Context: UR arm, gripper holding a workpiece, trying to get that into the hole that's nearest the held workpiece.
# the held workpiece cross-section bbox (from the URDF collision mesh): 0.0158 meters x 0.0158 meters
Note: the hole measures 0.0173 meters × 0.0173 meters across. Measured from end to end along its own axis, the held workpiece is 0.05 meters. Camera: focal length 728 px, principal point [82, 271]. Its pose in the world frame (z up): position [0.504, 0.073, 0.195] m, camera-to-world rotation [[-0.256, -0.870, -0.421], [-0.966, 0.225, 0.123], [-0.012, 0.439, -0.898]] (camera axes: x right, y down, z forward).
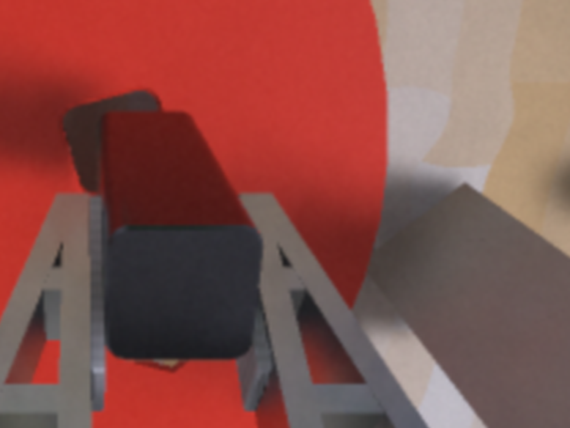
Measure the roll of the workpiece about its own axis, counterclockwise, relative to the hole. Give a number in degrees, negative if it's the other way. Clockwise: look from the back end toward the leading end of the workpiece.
-15
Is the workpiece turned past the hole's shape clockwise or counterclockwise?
clockwise
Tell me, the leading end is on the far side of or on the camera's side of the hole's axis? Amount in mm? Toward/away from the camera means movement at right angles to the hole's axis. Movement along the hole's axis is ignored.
1 mm to the camera's side
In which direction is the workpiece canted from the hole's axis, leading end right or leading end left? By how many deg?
1 degree left
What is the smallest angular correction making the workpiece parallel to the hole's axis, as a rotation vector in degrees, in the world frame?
[-1, 0, 0]
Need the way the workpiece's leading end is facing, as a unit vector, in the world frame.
[-0.01, 0.01, -1.00]
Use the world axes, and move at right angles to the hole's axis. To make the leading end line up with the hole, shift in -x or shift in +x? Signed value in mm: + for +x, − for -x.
0
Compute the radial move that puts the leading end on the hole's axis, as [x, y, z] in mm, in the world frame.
[-0.2, 4.5, 0.0]
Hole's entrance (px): [116, 146]
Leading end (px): [144, 158]
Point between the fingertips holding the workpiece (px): [161, 218]
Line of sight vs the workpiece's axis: 17 degrees
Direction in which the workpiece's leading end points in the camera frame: [0.00, -0.43, 0.90]
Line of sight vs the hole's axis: 16 degrees
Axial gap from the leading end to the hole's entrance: 12 mm
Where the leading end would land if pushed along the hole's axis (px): [140, 138]
